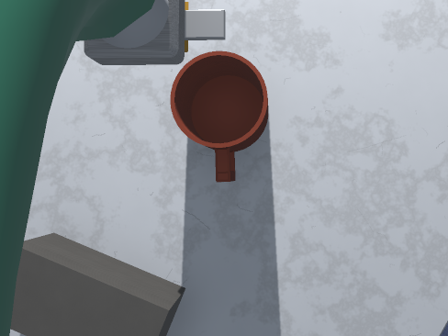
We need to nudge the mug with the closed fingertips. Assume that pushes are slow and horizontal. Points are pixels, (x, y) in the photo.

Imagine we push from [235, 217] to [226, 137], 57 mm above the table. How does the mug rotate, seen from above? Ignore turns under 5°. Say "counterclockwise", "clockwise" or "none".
none
